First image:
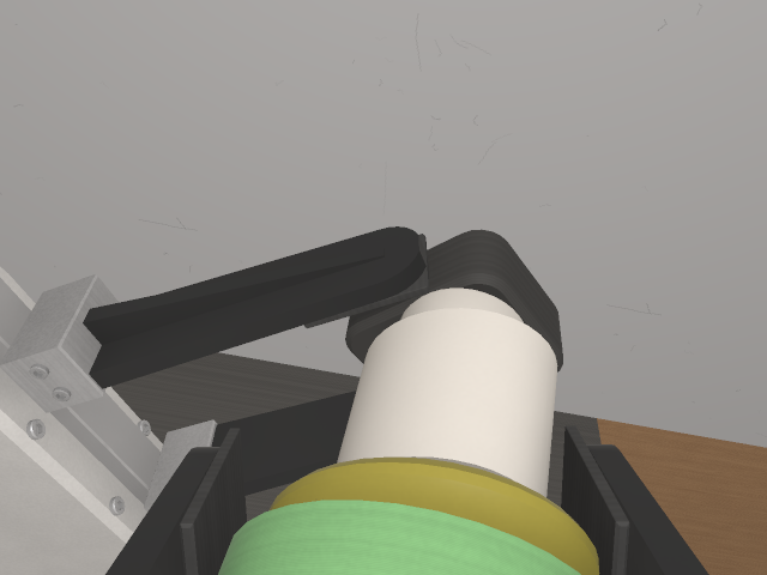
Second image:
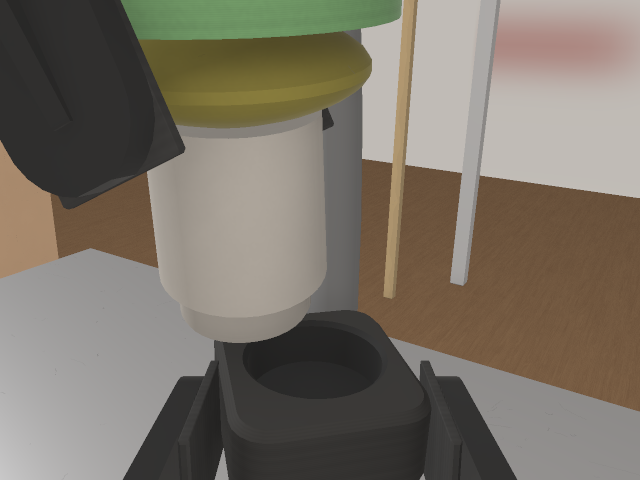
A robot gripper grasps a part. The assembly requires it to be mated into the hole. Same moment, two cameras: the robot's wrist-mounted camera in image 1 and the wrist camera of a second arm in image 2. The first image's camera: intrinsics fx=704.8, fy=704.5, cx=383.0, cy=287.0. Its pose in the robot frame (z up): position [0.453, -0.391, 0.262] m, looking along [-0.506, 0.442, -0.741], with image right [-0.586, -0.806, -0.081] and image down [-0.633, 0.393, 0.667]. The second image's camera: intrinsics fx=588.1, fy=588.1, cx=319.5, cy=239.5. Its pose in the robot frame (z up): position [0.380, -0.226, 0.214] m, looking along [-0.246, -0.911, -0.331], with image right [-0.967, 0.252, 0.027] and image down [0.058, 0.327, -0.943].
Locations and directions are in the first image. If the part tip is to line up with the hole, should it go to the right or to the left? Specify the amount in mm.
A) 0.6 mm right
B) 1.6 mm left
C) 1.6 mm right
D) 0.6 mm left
D
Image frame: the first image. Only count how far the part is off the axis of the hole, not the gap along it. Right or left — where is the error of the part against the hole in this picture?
Right
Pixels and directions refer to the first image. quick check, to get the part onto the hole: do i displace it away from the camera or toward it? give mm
away from the camera, 15.4 mm
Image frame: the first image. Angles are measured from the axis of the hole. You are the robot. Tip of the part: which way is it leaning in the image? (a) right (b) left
a
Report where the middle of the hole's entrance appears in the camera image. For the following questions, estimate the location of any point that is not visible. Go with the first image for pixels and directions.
(460, 355)
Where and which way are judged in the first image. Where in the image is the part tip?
(464, 334)
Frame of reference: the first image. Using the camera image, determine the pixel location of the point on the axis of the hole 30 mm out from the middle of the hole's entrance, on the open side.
(456, 470)
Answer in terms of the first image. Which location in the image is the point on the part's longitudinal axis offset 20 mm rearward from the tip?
(450, 411)
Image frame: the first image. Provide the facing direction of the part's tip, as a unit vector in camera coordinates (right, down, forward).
[0.21, -0.66, 0.72]
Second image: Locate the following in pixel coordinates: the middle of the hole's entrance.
(315, 355)
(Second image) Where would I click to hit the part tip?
(246, 306)
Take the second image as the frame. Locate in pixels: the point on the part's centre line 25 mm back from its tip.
(238, 193)
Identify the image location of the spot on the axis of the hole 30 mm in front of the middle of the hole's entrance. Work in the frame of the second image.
(319, 215)
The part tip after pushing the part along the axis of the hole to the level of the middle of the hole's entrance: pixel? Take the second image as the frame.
(247, 339)
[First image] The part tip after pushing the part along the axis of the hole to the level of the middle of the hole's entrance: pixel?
(464, 307)
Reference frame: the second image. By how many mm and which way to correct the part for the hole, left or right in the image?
14.1 mm right
